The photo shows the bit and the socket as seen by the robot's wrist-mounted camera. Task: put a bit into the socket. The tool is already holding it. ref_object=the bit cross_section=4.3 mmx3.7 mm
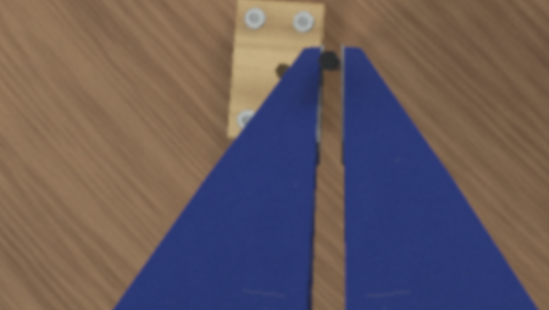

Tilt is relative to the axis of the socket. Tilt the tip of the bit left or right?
Left

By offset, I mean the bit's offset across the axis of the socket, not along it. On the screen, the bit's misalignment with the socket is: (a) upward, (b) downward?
(a) upward

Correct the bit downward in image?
Yes

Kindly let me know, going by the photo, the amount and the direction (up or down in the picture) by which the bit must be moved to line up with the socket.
Down, 2.0 mm

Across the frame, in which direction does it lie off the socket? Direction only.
right

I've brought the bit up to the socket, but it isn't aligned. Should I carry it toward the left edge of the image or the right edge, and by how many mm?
The left edge, 14.5 mm
